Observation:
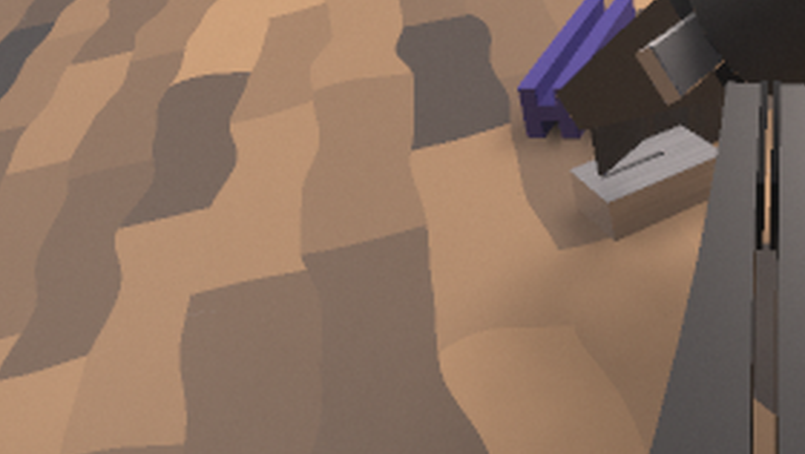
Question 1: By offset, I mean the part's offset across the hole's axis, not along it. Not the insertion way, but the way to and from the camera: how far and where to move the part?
19.3 mm farther from the camera

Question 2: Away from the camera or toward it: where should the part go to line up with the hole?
Away from it

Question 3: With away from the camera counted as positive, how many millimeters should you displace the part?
19.3 mm

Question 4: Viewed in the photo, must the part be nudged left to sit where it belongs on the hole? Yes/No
No

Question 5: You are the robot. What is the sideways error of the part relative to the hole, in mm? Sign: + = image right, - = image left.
-2.9 mm

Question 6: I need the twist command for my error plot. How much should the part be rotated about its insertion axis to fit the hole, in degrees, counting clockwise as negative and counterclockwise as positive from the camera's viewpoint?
-26°

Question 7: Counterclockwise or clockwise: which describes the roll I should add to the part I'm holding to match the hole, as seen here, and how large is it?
Clockwise, 26°.

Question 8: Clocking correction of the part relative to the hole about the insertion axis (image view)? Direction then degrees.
CW 26 deg
